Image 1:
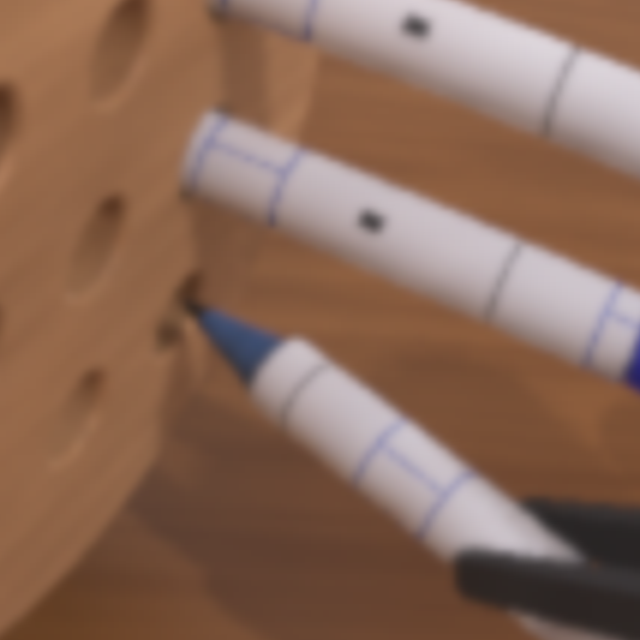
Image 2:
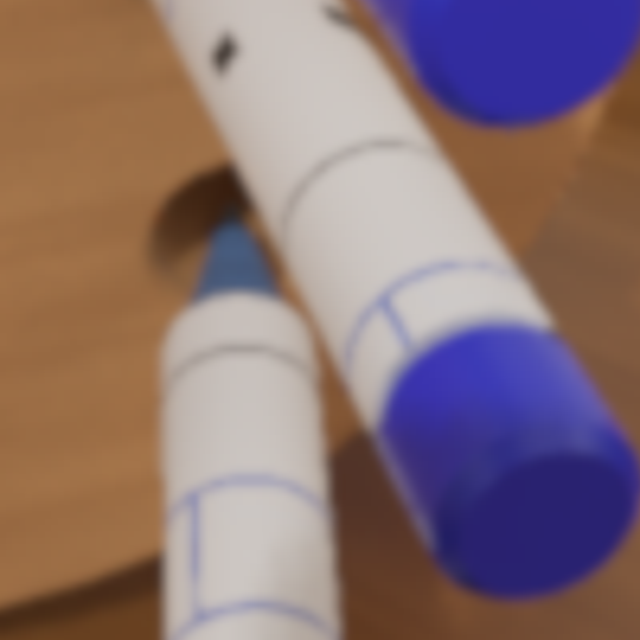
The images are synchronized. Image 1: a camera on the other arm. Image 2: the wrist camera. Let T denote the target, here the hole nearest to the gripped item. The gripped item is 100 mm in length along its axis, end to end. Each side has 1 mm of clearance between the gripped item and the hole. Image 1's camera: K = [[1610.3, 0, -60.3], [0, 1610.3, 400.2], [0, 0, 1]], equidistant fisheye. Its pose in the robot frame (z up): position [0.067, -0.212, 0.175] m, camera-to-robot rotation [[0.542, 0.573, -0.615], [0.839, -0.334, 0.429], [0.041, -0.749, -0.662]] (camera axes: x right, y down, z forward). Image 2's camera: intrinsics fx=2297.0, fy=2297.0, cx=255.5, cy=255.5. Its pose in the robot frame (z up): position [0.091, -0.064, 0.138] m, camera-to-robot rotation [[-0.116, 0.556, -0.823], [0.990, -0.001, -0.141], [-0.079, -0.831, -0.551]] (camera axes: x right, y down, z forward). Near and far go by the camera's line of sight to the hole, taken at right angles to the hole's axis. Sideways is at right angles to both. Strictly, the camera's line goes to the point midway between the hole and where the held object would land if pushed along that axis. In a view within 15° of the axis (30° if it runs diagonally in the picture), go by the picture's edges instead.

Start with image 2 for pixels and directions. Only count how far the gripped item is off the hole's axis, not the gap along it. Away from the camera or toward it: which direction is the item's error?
Toward the camera.
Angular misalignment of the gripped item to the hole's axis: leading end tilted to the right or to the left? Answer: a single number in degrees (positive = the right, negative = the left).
14
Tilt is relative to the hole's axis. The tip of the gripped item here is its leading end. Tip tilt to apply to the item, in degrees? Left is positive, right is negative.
+14°
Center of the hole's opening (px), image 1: [179, 317]
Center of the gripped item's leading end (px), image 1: [184, 301]
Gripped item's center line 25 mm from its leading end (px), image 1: [326, 411]
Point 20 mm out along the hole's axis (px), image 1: [312, 379]
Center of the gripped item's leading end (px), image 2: [231, 210]
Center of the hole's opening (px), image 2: [234, 239]
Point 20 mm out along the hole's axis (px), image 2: [305, 389]
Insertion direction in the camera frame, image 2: [-0.25, -0.52, 0.82]
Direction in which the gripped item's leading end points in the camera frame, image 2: [-0.04, -0.62, 0.79]
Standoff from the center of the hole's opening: 0.3 mm
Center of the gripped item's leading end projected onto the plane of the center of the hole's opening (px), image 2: [231, 208]
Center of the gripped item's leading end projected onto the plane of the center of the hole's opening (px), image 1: [182, 300]
